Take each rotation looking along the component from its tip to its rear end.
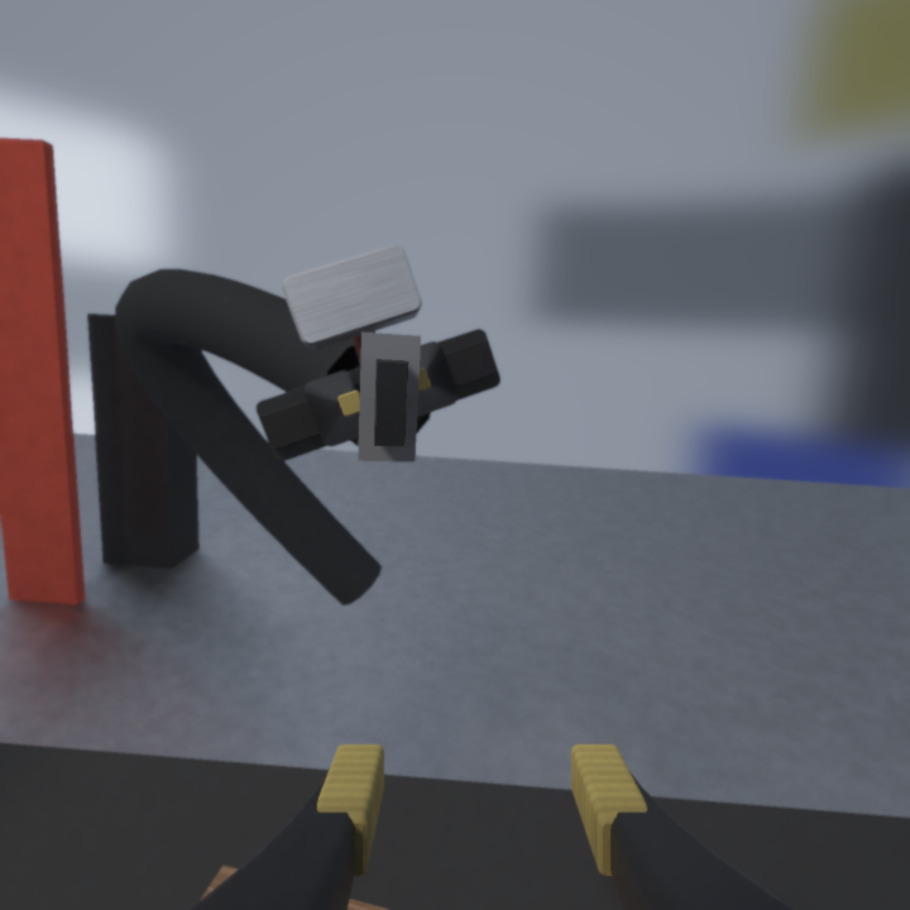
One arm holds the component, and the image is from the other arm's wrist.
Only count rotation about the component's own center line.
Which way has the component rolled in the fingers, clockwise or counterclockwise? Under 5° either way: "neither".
Clockwise
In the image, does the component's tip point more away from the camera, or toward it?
Toward
